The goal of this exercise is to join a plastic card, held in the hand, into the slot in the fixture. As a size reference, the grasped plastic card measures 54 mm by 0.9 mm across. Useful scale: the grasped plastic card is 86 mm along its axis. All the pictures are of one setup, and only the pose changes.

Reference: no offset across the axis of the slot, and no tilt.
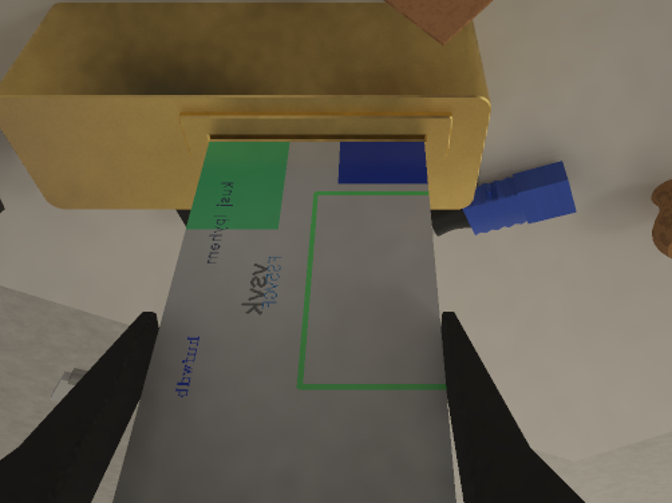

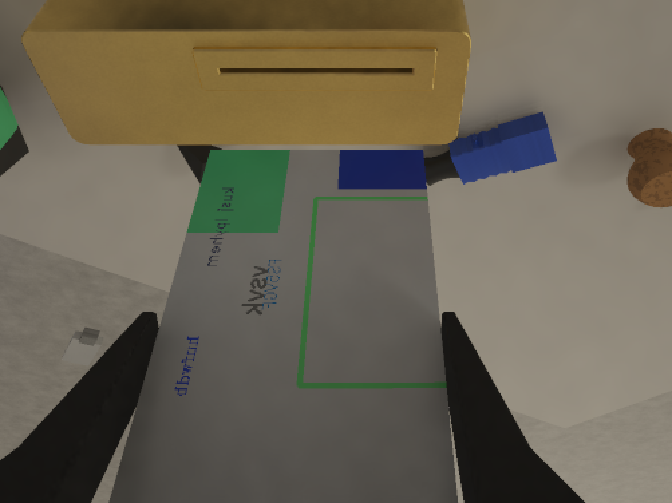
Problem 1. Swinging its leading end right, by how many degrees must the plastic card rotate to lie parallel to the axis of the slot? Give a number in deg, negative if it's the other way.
-0.3
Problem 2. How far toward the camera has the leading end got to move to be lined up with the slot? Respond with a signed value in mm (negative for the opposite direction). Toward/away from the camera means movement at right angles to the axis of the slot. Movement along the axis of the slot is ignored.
3.2
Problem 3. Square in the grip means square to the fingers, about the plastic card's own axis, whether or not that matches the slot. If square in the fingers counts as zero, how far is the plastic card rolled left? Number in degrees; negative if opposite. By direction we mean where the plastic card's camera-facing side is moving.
0.0
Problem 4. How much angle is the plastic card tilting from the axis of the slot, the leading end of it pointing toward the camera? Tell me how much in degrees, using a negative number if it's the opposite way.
-2.9
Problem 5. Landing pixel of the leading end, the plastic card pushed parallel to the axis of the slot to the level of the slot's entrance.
(323, 81)
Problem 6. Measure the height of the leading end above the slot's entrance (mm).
28.2 mm

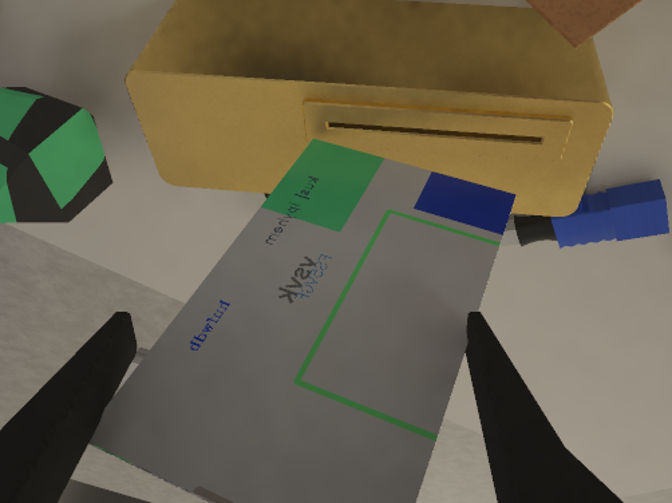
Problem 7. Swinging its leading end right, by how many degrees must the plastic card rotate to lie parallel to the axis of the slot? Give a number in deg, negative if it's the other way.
-16.1
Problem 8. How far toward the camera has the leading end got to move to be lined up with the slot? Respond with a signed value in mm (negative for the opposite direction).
3.8
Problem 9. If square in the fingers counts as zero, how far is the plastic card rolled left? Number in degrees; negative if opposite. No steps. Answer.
-1.0
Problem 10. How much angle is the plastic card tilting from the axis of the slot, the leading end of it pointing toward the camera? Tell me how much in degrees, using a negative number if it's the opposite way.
-3.8
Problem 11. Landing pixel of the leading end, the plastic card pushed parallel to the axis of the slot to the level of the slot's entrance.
(412, 142)
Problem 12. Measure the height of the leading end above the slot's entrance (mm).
8.6 mm

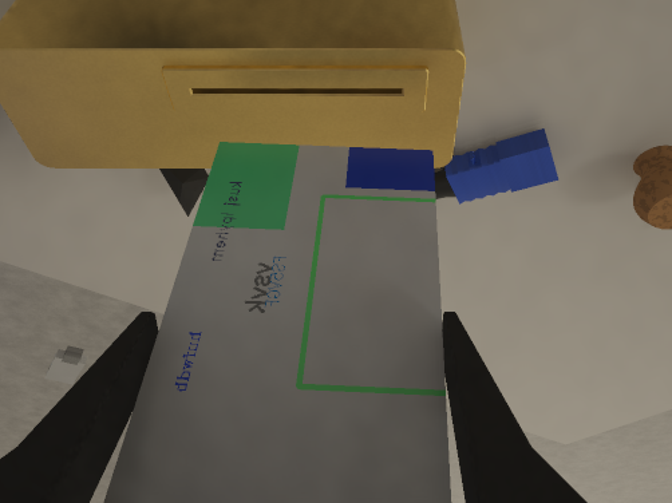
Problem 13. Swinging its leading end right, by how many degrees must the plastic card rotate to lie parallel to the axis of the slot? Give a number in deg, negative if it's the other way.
-2.4
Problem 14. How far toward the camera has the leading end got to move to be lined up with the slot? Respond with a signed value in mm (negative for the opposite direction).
5.6
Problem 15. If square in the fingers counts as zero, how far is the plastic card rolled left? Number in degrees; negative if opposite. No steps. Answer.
-1.1
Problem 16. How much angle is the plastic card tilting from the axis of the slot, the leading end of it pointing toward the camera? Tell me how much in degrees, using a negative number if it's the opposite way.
-1.2
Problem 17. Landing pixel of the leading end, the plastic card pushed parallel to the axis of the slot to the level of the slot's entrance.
(328, 112)
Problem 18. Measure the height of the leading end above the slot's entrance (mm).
13.2 mm

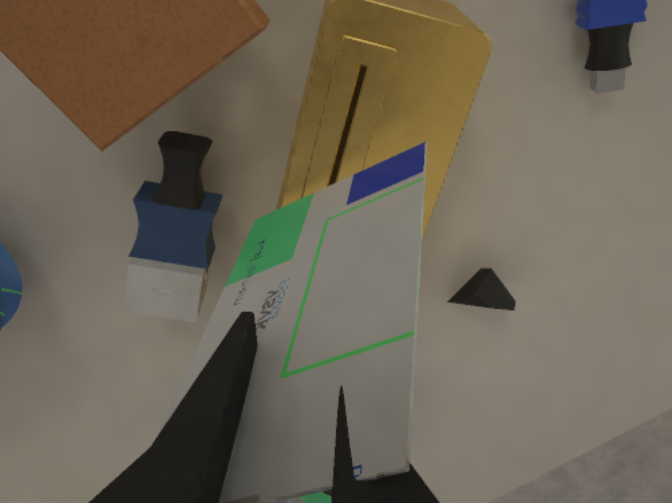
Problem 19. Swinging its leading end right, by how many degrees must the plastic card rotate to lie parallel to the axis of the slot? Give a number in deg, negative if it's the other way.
-9.2
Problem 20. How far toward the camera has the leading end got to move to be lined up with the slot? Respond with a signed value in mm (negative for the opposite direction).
3.6
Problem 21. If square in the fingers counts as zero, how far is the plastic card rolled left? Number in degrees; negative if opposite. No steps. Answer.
30.8
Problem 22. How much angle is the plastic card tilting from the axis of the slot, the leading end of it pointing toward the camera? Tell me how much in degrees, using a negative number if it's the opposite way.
6.9
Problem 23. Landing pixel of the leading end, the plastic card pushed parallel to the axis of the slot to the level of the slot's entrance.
(336, 175)
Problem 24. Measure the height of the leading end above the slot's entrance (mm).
5.5 mm

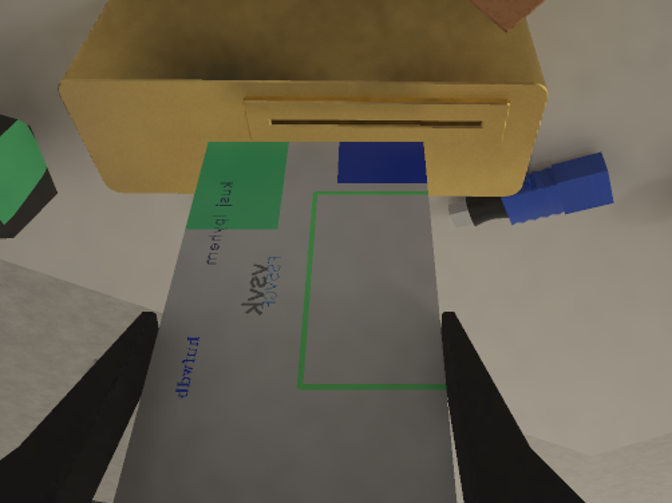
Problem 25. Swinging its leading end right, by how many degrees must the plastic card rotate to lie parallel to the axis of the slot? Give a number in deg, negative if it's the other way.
0.9
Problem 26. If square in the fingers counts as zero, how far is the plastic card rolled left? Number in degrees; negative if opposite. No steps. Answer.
0.0
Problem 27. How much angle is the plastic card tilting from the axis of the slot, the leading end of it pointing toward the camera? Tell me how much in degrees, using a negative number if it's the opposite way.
-0.1
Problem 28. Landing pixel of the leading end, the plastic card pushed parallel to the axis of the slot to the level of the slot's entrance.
(318, 123)
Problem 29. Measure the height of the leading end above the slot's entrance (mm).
7.3 mm
